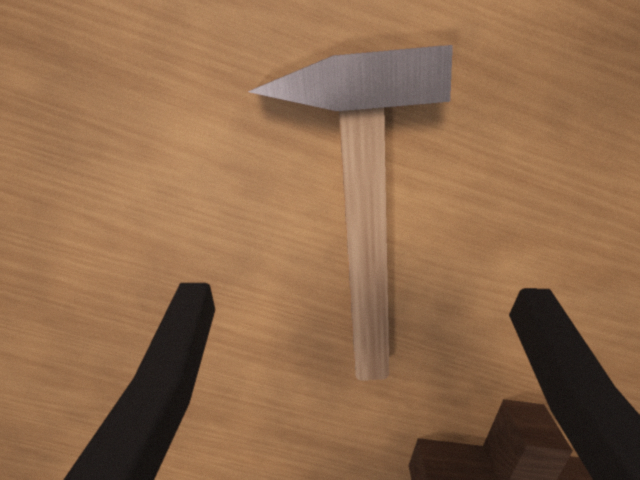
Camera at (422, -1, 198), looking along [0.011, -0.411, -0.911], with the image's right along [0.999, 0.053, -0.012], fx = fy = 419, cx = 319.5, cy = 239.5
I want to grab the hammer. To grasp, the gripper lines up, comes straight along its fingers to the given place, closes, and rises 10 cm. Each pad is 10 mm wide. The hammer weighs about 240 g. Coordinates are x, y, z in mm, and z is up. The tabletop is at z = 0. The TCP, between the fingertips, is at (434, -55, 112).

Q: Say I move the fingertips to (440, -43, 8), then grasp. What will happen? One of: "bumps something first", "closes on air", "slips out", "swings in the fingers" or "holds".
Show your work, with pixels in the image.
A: Open fingertips: (280, 154) and (439, 157)
Their height above the table: 8 mm
Way in: clear.
The fingers overlap it by 9 mm from their tips.
Width at the pads: 18 mm
Once gripped, the pads press on it head-on.
Weight: about 240 g
Center of mass: (366, 102)
The pads can hold that.
Answer: holds

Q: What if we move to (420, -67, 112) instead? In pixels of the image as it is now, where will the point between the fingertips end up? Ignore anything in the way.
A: (302, 341)

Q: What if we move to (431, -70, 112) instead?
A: (344, 350)
